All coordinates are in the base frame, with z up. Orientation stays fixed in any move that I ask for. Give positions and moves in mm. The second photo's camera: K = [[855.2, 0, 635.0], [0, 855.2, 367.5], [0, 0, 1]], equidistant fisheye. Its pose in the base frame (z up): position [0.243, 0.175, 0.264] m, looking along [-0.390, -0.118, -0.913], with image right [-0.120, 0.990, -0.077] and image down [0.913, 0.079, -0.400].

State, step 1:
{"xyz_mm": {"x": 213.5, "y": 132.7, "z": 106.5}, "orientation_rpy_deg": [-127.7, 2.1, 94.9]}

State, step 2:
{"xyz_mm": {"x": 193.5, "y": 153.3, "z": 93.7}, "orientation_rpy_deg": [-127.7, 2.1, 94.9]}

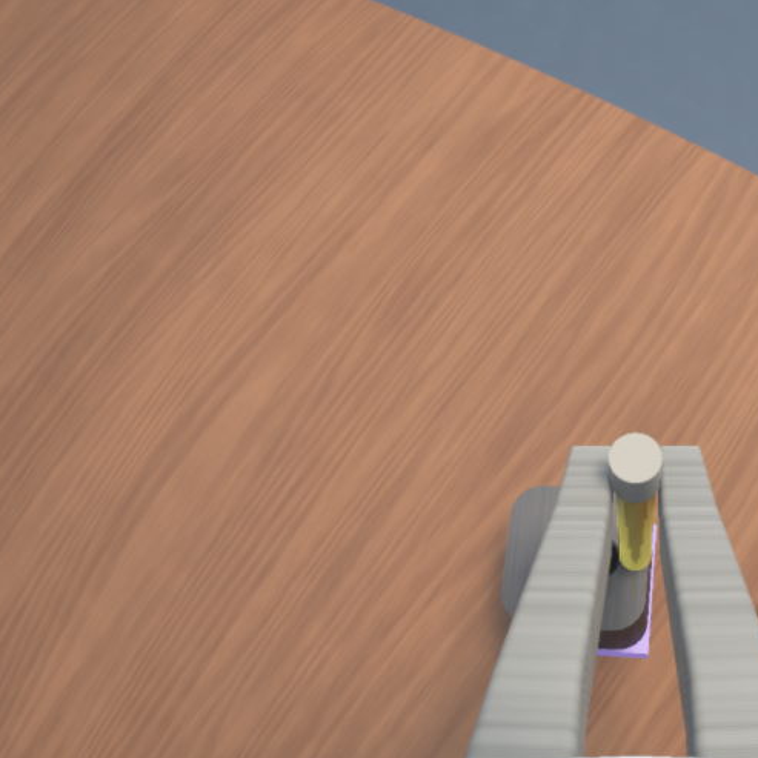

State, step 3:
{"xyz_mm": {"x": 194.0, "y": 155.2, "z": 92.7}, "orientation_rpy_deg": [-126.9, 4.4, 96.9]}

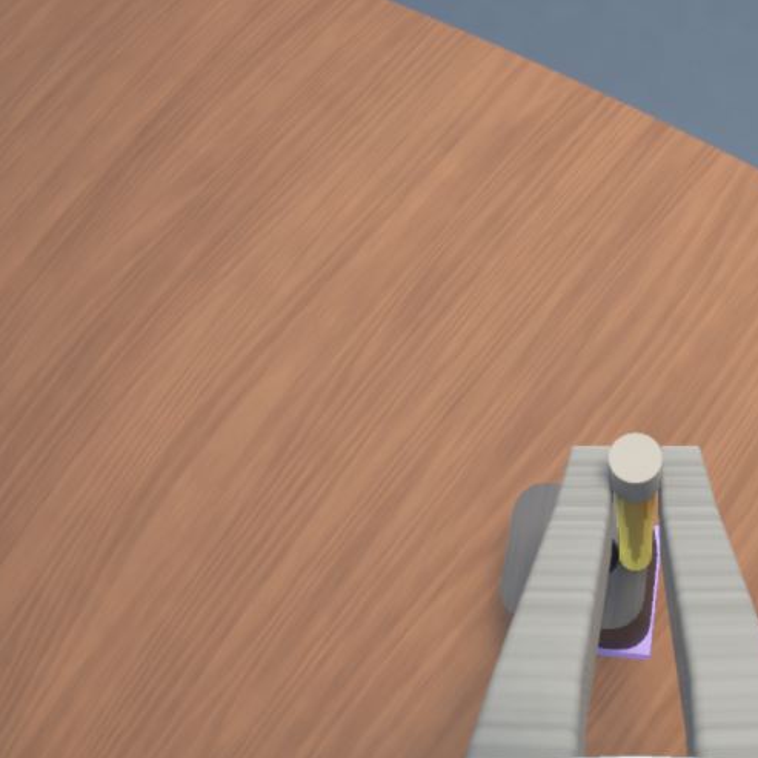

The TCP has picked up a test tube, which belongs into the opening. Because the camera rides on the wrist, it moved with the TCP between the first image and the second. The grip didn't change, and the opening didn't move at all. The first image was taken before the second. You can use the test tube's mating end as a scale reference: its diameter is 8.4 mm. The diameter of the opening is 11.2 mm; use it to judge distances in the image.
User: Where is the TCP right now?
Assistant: {"x": 194.0, "y": 155.2, "z": 92.7}
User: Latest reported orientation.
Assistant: [-126.9, 4.4, 96.9]
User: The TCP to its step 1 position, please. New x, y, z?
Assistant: {"x": 213.5, "y": 132.7, "z": 106.5}
